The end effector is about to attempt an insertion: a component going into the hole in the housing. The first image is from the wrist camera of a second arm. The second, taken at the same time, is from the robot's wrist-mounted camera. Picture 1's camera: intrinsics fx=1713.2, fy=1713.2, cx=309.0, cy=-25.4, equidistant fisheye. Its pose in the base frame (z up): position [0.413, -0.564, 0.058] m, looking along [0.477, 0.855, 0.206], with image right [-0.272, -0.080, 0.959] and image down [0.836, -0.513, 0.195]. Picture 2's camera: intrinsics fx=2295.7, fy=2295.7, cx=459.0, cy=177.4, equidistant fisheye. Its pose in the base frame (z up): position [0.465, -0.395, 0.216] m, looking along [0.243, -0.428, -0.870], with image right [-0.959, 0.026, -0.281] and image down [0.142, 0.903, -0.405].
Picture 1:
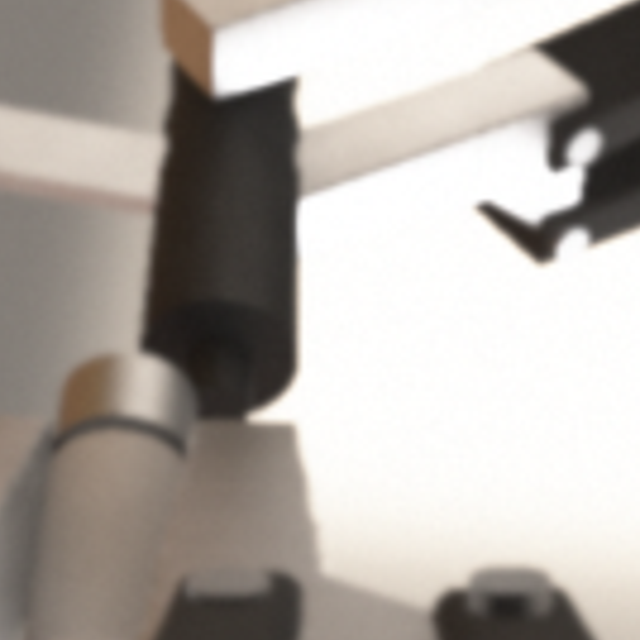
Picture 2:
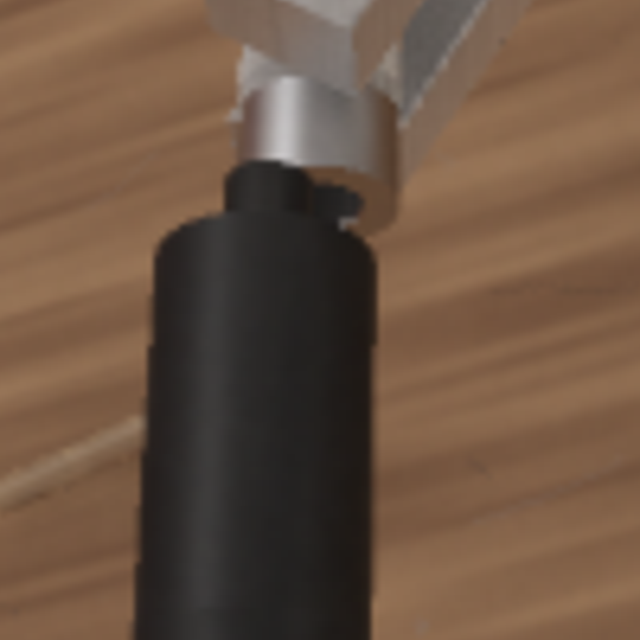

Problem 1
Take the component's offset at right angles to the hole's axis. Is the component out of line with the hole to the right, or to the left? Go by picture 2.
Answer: left
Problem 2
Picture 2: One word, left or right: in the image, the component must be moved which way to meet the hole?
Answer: right
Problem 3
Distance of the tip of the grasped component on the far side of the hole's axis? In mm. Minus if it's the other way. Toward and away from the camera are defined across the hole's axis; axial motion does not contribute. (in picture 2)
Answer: -7.0
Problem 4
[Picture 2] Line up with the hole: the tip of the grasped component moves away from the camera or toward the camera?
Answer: away
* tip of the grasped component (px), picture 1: (216, 409)
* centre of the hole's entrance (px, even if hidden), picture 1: (128, 403)
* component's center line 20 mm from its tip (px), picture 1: (224, 262)
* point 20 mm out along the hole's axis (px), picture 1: (145, 253)
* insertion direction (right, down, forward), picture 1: [0.01, 0.50, -0.87]
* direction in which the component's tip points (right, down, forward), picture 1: [0.01, 0.50, -0.87]
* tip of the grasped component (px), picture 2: (269, 180)
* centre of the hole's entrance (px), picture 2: (316, 206)
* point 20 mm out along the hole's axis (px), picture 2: (309, 474)
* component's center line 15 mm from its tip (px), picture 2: (260, 387)
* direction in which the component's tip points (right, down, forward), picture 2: [0.00, -0.87, 0.49]
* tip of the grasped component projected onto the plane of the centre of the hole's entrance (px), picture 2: (270, 154)
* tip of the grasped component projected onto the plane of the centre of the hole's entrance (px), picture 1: (216, 426)
